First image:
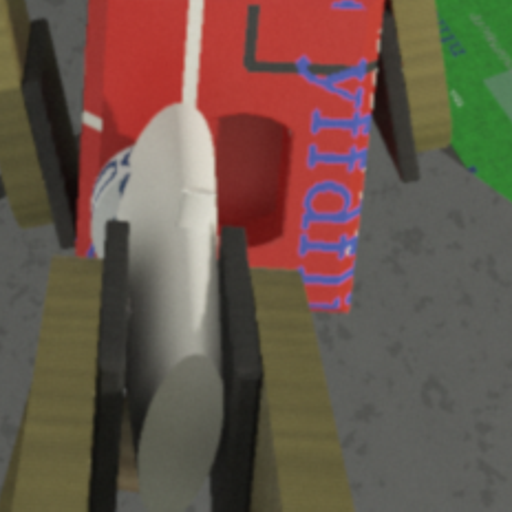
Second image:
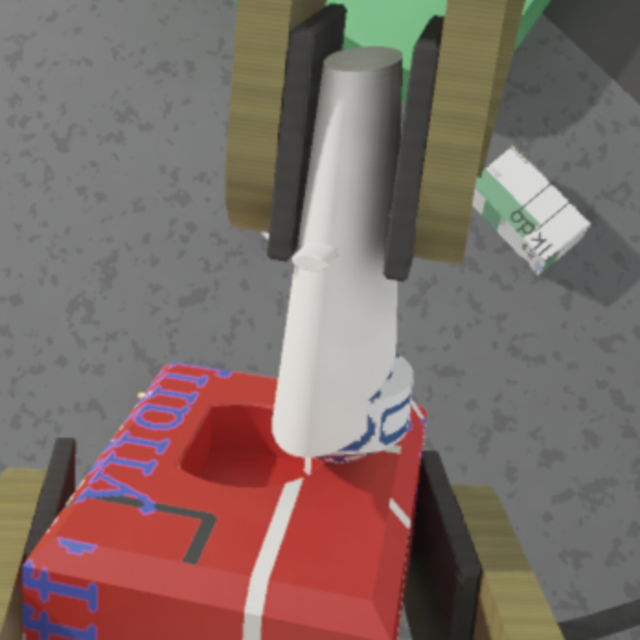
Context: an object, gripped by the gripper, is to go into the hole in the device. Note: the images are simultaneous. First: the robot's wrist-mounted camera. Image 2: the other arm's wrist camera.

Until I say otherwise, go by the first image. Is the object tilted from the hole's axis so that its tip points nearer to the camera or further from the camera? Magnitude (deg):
0 deg
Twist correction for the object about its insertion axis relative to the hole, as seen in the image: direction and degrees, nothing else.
counterclockwise 8°
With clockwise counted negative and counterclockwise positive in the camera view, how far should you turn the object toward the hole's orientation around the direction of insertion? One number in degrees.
+8°
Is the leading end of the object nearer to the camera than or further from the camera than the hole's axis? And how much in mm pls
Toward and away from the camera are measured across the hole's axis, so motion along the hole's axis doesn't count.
1.7 mm nearer
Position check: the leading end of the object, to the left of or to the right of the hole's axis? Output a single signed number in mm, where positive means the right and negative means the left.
-8.8
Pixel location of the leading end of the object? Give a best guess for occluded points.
(158, 185)
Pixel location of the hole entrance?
(240, 183)
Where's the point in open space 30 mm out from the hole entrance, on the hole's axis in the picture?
(277, 359)
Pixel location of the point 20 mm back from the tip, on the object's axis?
(167, 295)
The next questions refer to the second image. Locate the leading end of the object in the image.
(332, 446)
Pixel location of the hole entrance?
(244, 441)
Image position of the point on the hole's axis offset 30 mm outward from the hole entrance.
(260, 156)
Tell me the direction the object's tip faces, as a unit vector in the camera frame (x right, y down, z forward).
[-0.05, 0.96, 0.26]
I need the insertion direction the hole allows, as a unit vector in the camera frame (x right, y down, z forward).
[-0.05, 0.96, 0.26]
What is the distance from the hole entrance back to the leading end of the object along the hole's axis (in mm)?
1.0
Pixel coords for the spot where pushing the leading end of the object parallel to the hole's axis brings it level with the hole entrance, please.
(331, 456)
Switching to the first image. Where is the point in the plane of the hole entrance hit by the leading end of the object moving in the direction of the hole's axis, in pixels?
(157, 181)
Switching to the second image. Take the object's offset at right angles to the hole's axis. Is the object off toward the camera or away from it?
toward
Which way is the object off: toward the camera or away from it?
Toward the camera, 1.3 mm.
